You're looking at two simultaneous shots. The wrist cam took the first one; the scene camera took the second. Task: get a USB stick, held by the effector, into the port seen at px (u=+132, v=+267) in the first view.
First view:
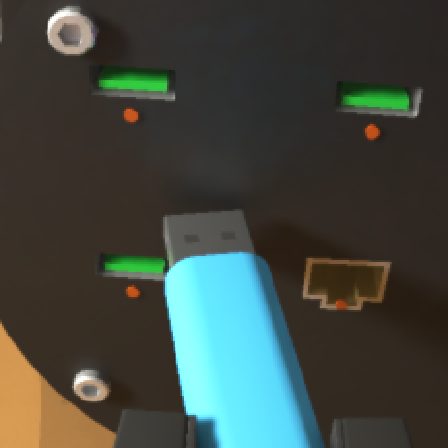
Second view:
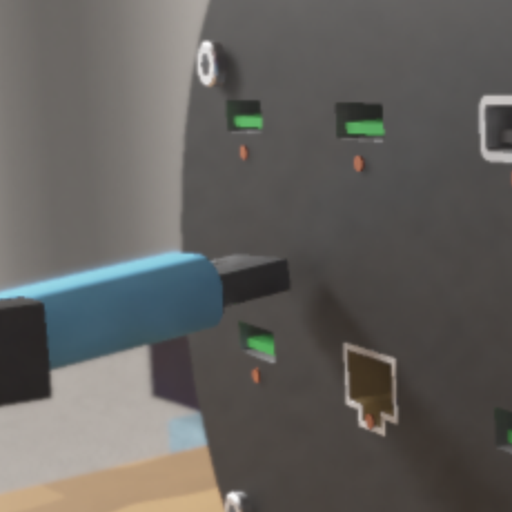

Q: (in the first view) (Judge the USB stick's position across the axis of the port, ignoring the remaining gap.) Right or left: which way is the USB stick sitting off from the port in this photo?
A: right
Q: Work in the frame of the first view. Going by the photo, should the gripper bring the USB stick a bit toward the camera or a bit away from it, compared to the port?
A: A bit away from the camera, 13 mm.
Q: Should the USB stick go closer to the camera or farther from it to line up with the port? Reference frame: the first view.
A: Farther
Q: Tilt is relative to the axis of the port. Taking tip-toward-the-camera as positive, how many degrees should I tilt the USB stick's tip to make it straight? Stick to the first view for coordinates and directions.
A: -3 degrees
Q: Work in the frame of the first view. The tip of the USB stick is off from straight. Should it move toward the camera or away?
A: away
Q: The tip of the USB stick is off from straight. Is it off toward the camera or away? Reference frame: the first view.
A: toward
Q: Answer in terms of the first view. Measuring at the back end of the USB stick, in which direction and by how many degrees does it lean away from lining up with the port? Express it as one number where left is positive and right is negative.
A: -12°
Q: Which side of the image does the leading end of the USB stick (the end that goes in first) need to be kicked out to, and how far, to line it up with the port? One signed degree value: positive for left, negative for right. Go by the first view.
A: -12°
